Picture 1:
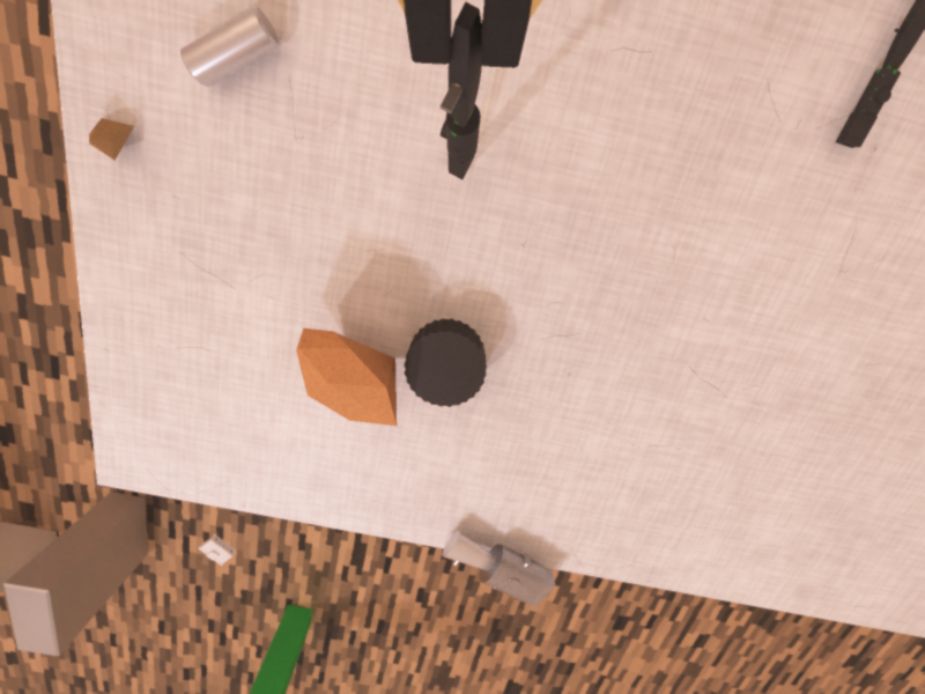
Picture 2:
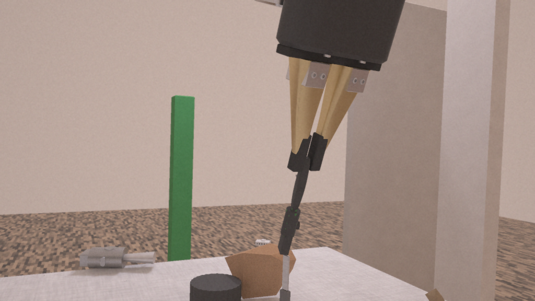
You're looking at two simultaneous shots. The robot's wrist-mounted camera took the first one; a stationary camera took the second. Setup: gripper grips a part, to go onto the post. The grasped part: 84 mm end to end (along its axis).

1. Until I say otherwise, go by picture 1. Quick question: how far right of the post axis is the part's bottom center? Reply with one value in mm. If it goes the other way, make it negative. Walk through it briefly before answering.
Bottom at (461, 164), post at (460, 154)
Gap along the axis ≈ 2.6 mm
Pushed straight on, it lands at (461, 164)
Its miss has a component of 1.3 px right
Scale that way ≈ 2.32 px/mm
Offset = 1.3 / 2.32 = 0.6 mm
=> 0.6

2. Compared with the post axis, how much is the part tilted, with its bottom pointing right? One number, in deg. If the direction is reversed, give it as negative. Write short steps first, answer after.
Bottom at (461, 164)
50 mm back along its center line: (464, 98)
If it were straight, that would be at (459, 156)
The difference has a component of 4.9 px right
At about 3.19 px/mm, that's 4.9 / 3.19 = 1.5 mm
Its tail end leans asin(1.5 / 50) = 2° that way, so its bottom points left
=> -2

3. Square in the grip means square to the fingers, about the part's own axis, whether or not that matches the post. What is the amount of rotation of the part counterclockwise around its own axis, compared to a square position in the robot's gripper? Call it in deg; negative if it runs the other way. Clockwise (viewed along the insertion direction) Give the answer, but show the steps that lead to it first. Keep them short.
Across its bottom, its midline runs from (454, 160) to (468, 168)
Square in the fingers, that would run from (453, 164) to (469, 164)
So it's rolled about 25° clockwise
=> -25

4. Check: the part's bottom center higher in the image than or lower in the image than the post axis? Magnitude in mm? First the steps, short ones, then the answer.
Bottom at (461, 164), post at (460, 154)
Gap along the axis ≈ 2.6 mm
Pushed straight on, it lands at (461, 164)
Its miss has a component of 10.3 px down in the image
Scale that way ≈ 2.53 px/mm
Offset = 10.3 / 2.53 = 4.1 mm
=> lower, 4.1 mm

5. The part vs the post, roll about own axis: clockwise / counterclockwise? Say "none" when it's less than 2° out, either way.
clockwise

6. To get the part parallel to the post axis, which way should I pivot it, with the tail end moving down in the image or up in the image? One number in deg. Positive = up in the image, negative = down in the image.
-19
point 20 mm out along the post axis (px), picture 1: (459, 150)
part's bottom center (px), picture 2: (282, 251)
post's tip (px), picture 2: (286, 255)
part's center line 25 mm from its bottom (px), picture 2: (289, 224)
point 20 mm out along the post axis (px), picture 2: (287, 231)
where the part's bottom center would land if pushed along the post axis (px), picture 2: (282, 254)

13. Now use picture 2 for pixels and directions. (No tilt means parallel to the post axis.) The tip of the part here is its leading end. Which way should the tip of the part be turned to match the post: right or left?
Right

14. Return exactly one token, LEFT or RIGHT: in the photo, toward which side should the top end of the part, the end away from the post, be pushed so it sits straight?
LEFT

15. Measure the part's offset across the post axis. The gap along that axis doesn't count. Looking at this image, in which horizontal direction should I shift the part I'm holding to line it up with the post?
To the right.

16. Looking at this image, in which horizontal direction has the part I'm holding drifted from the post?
To the left.

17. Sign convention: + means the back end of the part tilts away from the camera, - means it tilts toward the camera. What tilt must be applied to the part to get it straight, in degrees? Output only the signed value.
+16

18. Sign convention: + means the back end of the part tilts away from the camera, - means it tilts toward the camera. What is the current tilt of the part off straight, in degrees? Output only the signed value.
-16
